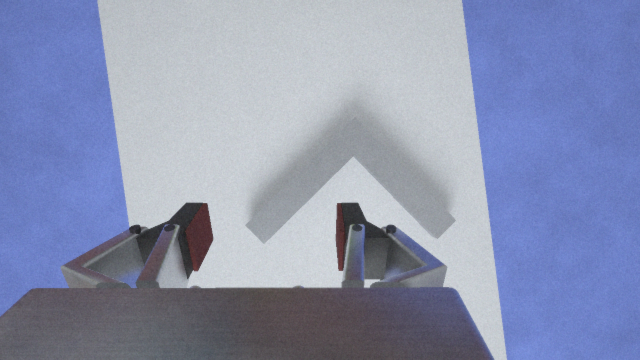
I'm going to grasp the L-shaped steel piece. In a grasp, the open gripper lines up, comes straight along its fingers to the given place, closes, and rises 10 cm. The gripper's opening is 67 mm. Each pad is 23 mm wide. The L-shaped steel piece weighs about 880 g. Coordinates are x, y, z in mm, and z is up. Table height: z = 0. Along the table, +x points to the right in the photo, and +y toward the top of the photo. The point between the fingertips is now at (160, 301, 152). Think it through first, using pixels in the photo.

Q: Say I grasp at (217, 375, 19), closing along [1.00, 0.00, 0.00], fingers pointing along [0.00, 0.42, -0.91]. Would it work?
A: Open fingertips: (317, 123) and (386, 123)
Their height above the table: 19 mm
Way in: clear.
The fingers overlap it by 2 mm from their tips.
They meet a corner or a slope.
That's too steep for friction to hold.
Answer: No.
